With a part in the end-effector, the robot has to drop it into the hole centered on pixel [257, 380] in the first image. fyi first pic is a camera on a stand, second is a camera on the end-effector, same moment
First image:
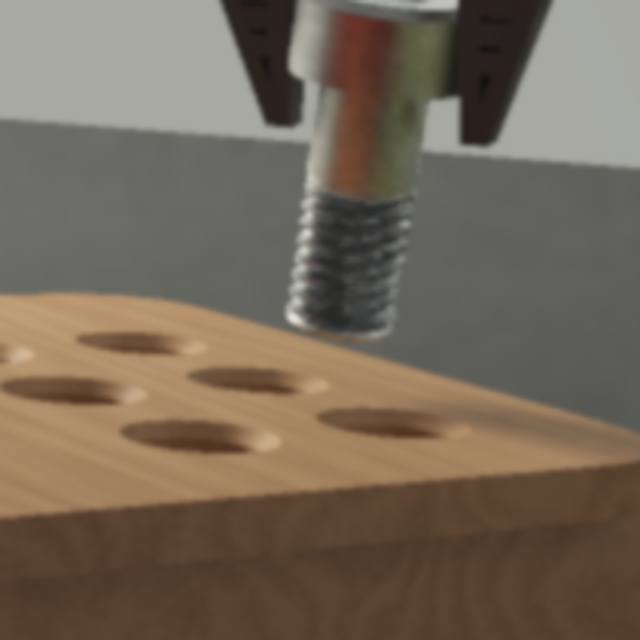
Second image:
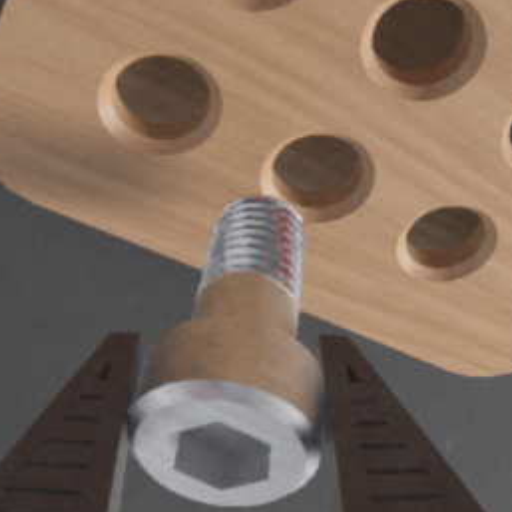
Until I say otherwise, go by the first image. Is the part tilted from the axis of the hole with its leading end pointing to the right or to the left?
Left

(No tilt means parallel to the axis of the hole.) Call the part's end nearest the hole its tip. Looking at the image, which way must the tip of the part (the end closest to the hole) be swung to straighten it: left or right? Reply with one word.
right

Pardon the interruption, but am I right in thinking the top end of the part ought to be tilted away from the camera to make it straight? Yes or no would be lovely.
Yes

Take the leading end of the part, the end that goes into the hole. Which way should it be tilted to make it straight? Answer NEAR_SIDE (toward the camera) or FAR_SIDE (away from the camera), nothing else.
NEAR_SIDE

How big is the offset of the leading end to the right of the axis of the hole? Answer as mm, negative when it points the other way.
11
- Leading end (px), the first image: [339, 325]
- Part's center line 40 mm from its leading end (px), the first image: [380, 55]
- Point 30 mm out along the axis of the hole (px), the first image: [271, 174]
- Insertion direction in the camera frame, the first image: [-0.06, 0.99, 0.13]
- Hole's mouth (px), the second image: [318, 179]
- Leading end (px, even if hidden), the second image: [261, 230]
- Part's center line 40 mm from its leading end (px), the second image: [229, 404]
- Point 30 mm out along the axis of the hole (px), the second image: [334, 302]
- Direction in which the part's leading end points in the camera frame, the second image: [0.17, -0.64, 0.75]
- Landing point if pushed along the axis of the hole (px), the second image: [260, 198]
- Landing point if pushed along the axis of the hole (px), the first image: [335, 385]

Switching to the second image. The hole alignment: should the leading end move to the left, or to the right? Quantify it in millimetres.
Right, 11 mm

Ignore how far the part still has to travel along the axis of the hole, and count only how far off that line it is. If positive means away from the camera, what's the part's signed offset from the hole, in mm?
+3 mm

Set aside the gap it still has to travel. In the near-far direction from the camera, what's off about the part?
It's too far from the camera.
